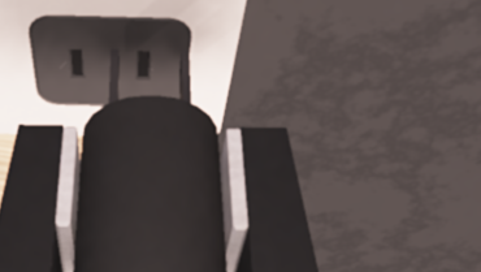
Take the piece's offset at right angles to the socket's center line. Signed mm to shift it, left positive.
7 mm
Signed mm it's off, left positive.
-7 mm
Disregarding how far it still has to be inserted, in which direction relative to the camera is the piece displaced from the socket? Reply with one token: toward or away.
toward
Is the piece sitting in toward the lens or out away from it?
in
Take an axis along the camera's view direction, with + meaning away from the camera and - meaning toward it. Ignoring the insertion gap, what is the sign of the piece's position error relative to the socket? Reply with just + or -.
-
